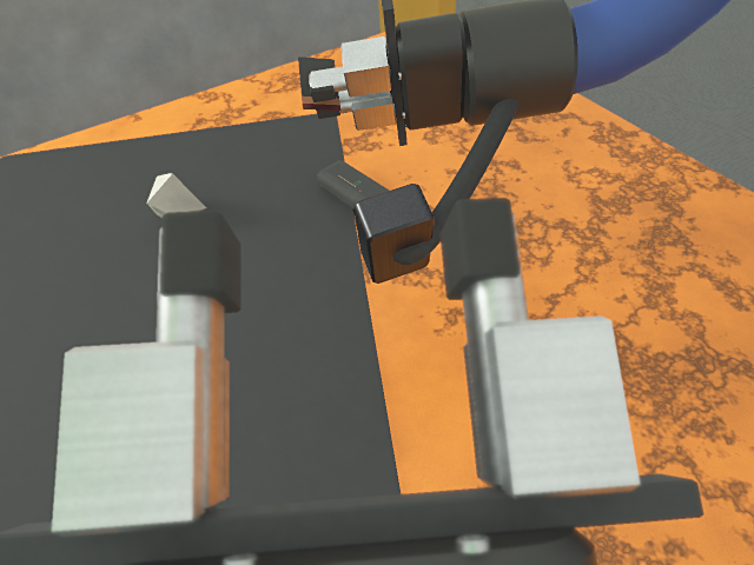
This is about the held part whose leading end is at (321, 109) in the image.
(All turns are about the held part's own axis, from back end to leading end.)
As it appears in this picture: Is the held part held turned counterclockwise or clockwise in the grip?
clockwise

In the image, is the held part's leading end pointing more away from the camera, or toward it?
toward

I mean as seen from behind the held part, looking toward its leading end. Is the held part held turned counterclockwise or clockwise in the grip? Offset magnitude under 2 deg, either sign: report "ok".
counterclockwise

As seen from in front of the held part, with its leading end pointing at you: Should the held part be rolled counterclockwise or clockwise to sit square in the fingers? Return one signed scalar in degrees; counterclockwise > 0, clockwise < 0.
+18

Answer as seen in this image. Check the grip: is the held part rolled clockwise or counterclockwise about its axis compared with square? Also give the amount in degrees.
clockwise, 18 deg
